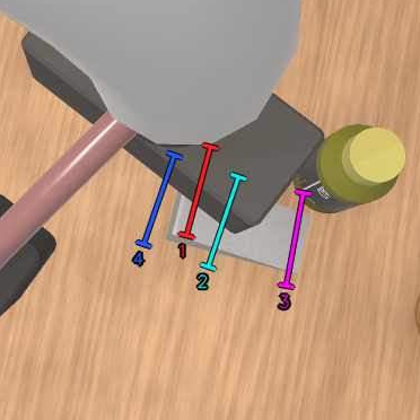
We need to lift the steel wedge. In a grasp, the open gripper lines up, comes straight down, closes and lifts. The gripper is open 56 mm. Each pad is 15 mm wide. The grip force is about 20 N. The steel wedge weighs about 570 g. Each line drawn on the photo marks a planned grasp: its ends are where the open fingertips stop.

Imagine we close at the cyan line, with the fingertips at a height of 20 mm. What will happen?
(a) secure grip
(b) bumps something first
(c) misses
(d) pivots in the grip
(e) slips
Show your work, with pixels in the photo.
Open fingertips: (208, 266) and (238, 176)
Way in: clear.
The fingers overlap it by 16 mm from their tips.
Width at the pads: 37 mm
Once gripped, the pads press on it about 5° from head-on.
Weight: about 570 g
Center of mass: (222, 220), 1 mm horizontally from the middle of where it's gripped
The pads can hold that.
Answer: a
